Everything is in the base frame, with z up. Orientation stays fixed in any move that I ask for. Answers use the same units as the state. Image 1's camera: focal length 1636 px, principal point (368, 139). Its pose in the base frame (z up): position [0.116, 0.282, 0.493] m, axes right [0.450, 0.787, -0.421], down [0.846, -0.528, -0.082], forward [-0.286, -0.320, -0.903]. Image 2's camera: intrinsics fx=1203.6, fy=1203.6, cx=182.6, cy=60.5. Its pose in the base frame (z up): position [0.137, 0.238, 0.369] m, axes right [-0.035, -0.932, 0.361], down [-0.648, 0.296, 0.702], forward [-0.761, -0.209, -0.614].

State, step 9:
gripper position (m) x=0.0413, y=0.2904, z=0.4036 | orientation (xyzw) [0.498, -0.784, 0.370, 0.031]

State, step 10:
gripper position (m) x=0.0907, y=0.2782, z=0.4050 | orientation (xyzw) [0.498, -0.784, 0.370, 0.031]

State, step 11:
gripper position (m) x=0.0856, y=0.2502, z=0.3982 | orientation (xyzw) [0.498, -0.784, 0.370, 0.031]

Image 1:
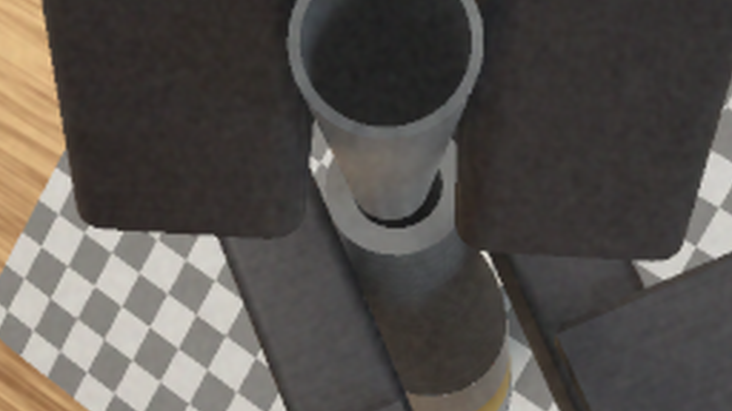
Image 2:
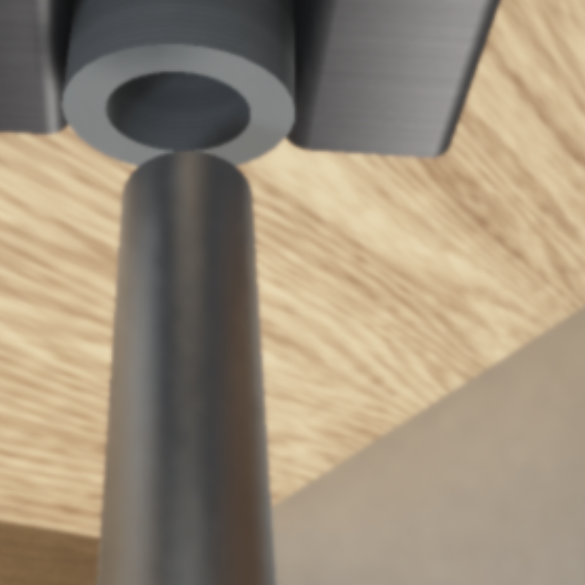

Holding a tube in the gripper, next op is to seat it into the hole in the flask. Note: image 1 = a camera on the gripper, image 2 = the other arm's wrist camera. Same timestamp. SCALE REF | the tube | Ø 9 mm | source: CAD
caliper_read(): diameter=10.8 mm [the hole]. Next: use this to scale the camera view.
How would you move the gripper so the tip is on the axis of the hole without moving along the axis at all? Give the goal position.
x=0.0836, y=0.2512, z=0.3976

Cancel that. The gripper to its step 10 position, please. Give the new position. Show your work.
Now at x=0.0856, y=0.2502, z=0.3982
Move by x=0.0051, y=0.0280, z=0.0068
x: 0.0856 + 0.0051 = 0.0907
y: 0.2502 + 0.0280 = 0.2782
z: 0.3982 + 0.0068 = 0.4050
So: x=0.0907, y=0.2782, z=0.4050

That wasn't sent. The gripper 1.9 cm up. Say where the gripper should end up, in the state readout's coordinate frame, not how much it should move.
x=0.0856, y=0.2502, z=0.4172
